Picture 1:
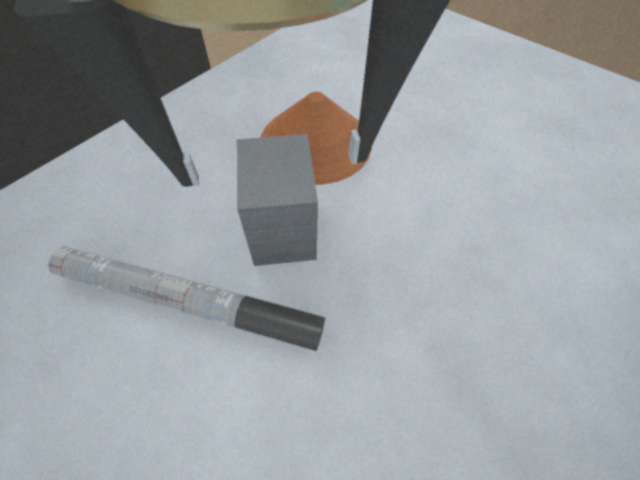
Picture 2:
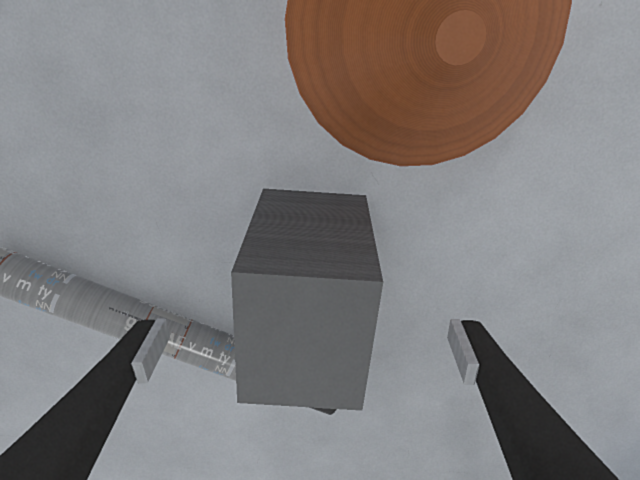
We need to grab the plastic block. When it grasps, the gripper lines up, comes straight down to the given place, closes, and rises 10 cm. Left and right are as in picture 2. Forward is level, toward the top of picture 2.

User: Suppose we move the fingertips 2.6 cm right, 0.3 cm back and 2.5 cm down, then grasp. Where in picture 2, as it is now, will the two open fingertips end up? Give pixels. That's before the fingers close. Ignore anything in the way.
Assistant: [278, 282] and [509, 282]

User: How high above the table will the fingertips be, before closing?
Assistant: 2.2 cm

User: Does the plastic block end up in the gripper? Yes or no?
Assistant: No

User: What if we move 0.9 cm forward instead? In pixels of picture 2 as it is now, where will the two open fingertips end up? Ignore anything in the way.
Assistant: [162, 300] and [453, 300]

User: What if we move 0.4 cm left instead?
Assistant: [151, 327] and [430, 327]
